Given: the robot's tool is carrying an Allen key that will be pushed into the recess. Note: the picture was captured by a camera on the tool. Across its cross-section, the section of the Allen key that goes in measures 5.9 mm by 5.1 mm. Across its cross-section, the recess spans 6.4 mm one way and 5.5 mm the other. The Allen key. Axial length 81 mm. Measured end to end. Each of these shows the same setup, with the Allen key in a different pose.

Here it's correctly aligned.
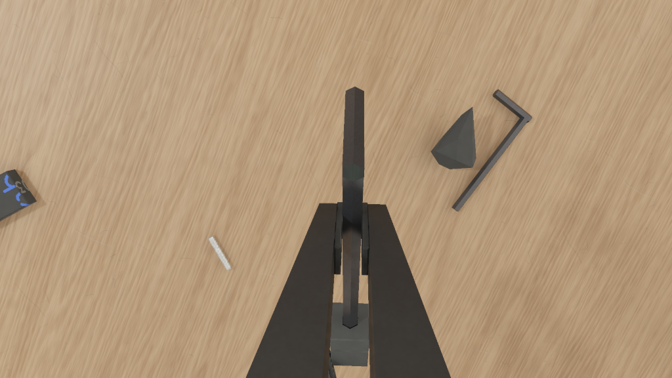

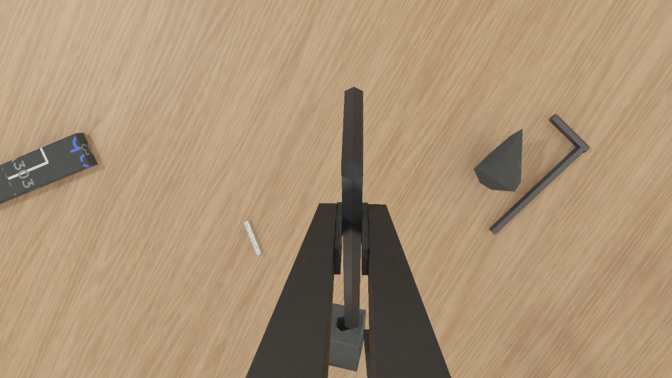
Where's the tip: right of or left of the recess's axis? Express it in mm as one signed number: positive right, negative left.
+2.9

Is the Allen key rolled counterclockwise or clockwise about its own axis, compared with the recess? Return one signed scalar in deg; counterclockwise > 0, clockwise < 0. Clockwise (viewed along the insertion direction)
+11.4

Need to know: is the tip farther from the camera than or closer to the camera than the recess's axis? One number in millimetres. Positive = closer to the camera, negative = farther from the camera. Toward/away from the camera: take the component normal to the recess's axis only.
+0.7
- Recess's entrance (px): [343, 323]
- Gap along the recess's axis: 2.4 mm

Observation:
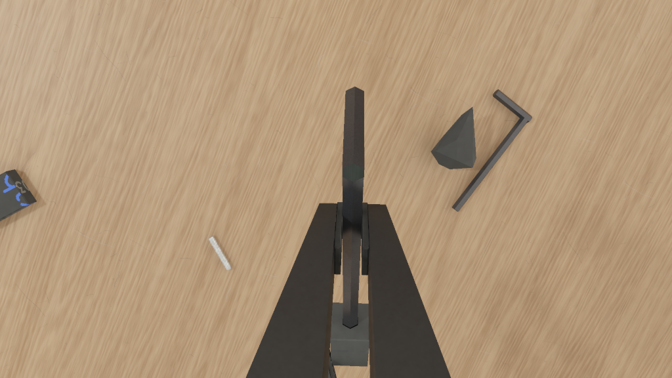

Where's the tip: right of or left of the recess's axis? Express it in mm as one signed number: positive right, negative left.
0.0

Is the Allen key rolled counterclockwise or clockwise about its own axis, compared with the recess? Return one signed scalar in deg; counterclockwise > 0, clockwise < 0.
0.0

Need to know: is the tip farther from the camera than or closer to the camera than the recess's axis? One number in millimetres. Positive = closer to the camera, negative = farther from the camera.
0.0
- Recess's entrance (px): [350, 320]
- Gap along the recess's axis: 0.2 mm

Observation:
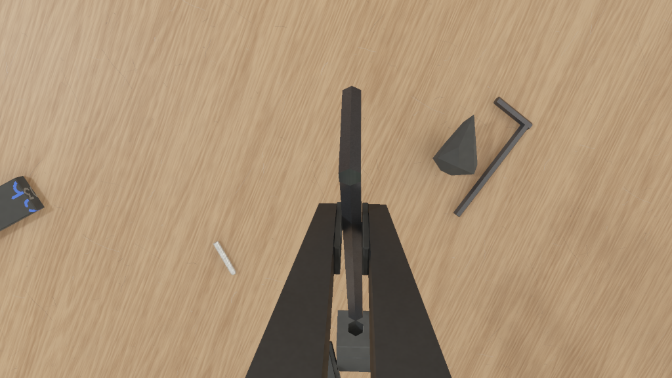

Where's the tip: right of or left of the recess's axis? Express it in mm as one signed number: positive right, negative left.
-0.2

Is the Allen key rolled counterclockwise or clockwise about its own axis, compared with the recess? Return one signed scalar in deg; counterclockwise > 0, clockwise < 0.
0.0

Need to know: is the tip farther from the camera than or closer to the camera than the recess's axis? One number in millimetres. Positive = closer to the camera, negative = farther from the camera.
-2.6
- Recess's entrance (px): [355, 328]
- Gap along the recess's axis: 6.1 mm

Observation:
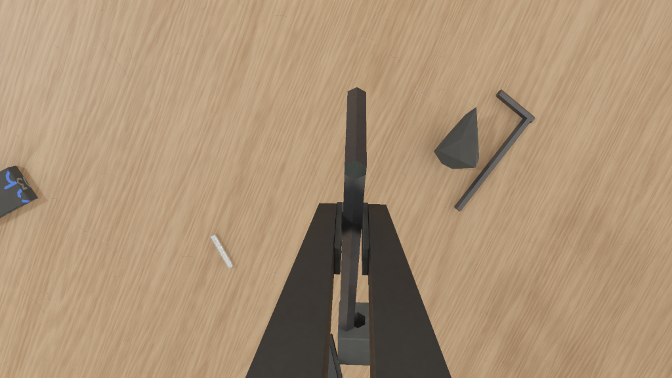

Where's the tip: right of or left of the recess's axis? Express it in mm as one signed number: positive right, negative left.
-3.9

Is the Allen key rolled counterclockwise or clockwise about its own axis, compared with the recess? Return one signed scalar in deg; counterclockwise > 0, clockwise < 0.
0.0

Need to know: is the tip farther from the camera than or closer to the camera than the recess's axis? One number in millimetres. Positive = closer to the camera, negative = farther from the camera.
+2.1
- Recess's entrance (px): [357, 320]
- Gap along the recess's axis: 0.2 mm

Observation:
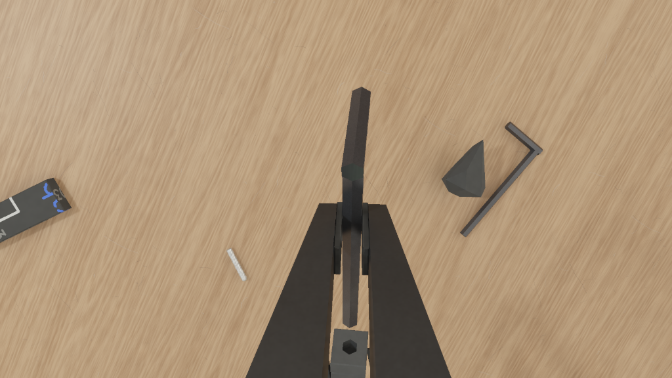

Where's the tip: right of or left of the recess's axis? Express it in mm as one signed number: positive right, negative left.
-0.1

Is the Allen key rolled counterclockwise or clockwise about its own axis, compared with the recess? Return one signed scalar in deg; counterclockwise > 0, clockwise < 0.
0.0

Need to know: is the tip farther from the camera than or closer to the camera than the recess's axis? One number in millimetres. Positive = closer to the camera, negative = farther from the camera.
0.0
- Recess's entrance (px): [349, 346]
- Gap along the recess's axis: 21.4 mm

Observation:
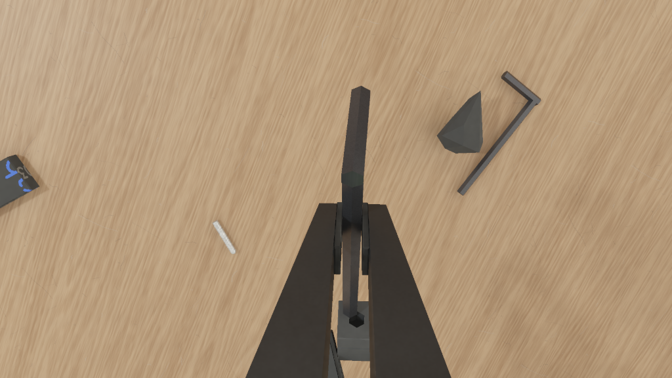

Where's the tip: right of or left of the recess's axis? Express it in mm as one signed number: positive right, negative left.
-2.6

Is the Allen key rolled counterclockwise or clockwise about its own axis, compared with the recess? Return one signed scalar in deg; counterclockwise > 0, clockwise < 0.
-3.3

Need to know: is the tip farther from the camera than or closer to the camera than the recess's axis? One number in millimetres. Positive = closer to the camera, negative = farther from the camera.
-3.2
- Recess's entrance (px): [356, 319]
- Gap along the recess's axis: 0.2 mm

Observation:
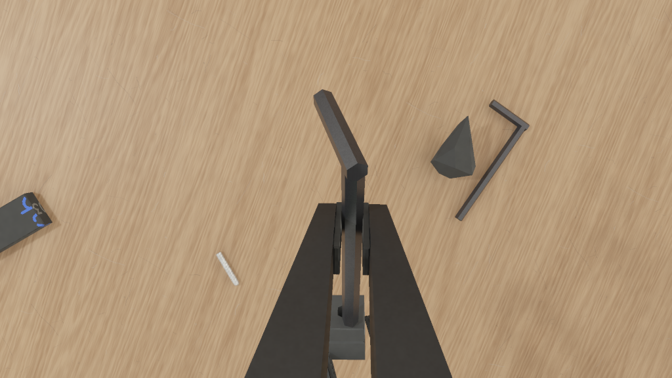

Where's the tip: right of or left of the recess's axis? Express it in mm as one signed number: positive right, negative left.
+1.6

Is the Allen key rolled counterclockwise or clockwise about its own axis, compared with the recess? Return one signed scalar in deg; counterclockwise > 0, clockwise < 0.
+18.9

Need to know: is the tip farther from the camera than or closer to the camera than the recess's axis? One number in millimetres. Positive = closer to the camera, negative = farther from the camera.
+4.2
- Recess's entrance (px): [345, 311]
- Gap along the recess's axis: 0.4 mm
